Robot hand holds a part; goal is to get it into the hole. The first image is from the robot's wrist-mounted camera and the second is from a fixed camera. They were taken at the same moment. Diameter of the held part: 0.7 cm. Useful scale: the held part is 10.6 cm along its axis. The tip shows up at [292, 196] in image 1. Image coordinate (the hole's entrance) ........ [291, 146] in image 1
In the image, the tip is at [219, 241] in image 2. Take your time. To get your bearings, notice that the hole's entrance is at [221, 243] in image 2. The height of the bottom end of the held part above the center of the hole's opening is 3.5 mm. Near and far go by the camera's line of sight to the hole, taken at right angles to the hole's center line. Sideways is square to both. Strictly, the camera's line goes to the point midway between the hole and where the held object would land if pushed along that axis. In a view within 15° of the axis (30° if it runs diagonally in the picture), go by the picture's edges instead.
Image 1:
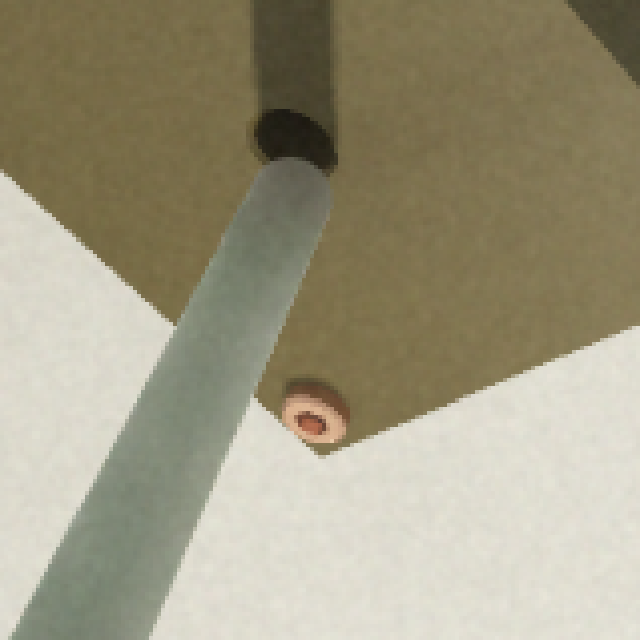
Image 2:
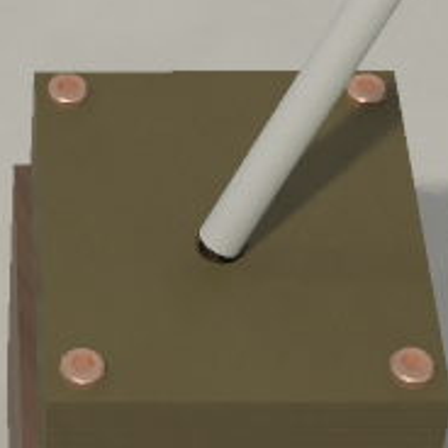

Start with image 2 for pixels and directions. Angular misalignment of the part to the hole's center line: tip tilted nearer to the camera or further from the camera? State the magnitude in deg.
15.5° nearer
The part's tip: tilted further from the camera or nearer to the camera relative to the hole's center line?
Nearer
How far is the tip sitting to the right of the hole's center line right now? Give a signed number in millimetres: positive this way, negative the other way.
-0.4
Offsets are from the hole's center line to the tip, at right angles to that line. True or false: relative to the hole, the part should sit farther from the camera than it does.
True
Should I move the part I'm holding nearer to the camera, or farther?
I should move it farther.
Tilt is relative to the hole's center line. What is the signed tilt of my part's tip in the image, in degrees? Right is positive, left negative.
-22.3°
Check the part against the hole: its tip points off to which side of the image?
Left
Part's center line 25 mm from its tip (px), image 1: [242, 301]
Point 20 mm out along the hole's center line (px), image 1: [210, 305]
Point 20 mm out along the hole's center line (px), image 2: [230, 158]
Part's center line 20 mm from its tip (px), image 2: [279, 146]
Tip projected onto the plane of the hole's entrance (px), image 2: [217, 255]
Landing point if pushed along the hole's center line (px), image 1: [305, 169]
